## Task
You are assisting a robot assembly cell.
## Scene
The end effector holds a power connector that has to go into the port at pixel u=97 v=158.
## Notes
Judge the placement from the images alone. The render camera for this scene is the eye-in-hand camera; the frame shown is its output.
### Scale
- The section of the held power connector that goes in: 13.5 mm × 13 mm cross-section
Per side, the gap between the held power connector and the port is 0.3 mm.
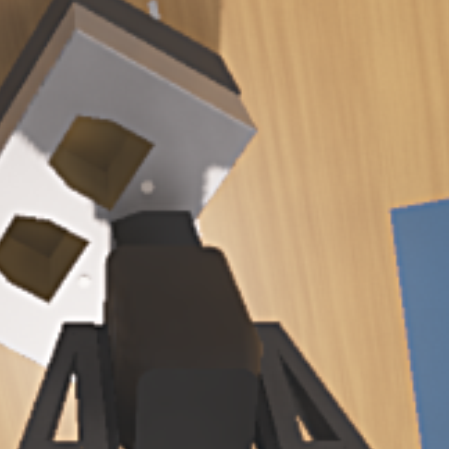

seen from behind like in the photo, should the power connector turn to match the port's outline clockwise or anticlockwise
clockwise
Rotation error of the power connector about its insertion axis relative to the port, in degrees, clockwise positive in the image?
-30
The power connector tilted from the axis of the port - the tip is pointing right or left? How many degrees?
2 degrees left
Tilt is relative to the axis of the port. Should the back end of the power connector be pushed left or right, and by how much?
Left, 2°
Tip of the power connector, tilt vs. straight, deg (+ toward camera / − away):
2°
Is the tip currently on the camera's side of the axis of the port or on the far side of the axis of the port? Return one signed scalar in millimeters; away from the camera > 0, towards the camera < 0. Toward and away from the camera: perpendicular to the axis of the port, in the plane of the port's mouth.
16.1
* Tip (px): (148, 246)
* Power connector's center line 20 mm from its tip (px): (165, 310)
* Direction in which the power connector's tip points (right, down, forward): [0.00, -0.31, 0.95]
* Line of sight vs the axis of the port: 22 degrees
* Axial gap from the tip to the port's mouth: 1.7 mm
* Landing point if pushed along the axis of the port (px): (147, 241)
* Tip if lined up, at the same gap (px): (97, 162)
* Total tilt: 3 degrees
